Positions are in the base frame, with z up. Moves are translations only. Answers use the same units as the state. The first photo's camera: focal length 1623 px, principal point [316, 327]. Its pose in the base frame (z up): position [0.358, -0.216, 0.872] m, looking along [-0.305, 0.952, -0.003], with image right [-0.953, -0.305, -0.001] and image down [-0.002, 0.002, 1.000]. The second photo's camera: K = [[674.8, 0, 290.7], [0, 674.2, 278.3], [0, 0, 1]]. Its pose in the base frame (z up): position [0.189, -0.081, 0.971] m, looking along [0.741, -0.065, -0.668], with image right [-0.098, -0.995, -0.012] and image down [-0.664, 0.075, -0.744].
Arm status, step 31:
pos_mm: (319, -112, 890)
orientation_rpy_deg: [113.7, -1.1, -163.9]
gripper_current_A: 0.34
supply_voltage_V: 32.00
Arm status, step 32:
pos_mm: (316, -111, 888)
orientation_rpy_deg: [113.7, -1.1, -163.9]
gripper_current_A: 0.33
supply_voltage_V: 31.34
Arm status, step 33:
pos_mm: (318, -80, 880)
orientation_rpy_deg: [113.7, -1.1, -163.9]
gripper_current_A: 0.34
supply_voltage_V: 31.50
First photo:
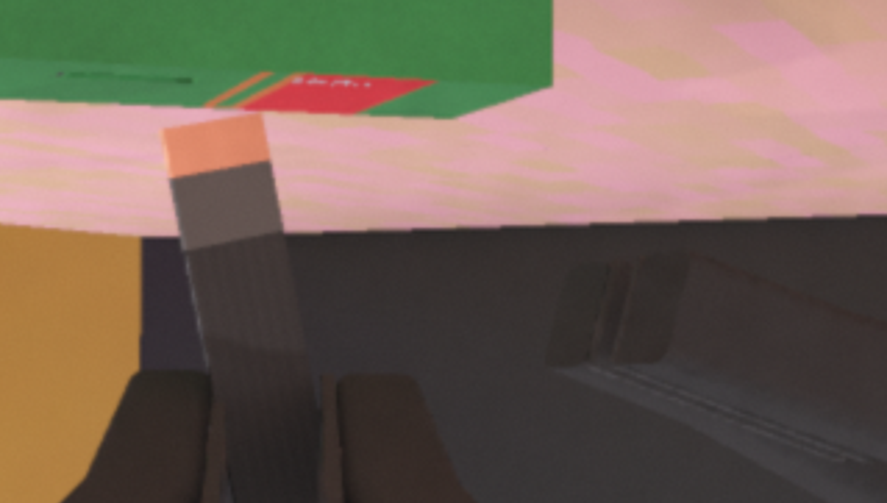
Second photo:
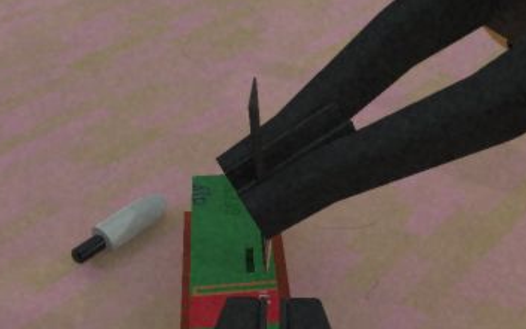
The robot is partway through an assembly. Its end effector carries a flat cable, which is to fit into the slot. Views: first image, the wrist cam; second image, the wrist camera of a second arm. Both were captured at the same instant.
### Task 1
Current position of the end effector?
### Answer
(318, -80, 880)

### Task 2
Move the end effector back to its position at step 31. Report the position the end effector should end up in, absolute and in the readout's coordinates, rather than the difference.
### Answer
(319, -112, 890)

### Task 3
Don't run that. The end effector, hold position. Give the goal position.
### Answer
(318, -80, 880)
